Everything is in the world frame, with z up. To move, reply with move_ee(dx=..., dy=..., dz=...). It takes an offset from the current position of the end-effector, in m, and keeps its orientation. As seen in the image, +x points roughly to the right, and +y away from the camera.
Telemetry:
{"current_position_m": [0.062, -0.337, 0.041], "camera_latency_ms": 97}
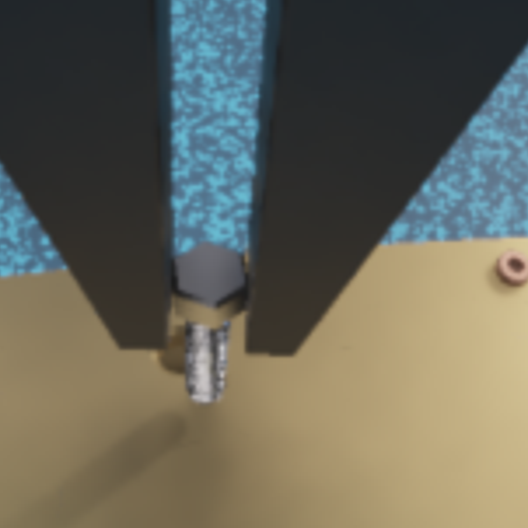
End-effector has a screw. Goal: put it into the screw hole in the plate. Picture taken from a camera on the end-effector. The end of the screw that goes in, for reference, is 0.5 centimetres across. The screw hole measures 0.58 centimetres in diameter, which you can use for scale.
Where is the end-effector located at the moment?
[0.062, -0.337, 0.041]
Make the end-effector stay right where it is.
move_ee(dx=0.000, dy=0.000, dz=0.000)
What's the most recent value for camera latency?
97 ms
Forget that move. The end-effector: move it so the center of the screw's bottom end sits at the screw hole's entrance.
move_ee(dx=-0.002, dy=0.007, dz=-0.004)
